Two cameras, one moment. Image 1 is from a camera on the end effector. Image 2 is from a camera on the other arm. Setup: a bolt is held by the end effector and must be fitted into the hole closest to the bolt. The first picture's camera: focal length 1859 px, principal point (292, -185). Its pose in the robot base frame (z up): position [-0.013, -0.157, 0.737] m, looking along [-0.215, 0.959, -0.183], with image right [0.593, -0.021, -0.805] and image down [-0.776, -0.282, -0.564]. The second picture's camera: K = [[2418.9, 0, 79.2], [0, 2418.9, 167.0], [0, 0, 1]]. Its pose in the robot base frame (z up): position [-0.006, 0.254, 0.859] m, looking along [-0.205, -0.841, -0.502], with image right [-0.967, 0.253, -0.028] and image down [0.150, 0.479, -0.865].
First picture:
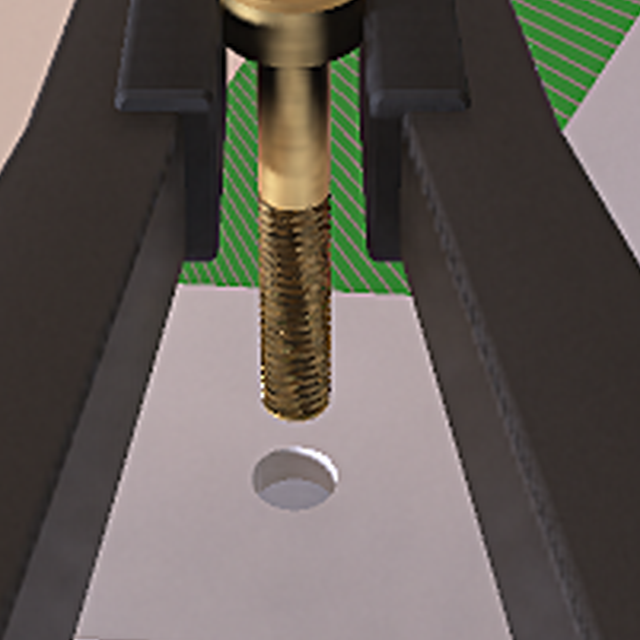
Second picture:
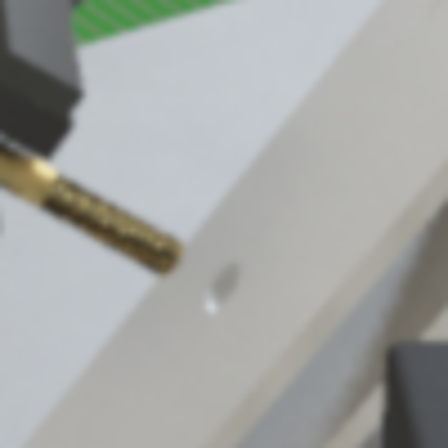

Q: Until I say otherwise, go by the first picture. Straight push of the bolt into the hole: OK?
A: Yes. It's lined up and straight, so slide it straight in.
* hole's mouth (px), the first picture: (294, 478)
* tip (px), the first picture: (296, 399)
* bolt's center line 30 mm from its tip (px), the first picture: (293, 102)
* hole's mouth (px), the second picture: (223, 286)
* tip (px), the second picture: (172, 260)
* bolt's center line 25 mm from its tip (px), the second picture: (23, 176)
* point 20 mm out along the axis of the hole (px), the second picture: (106, 222)
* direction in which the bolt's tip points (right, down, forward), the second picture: [0.82, 0.46, 0.34]
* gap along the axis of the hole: 8.8 mm
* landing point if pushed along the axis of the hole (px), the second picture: (222, 287)
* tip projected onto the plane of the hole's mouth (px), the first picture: (296, 477)
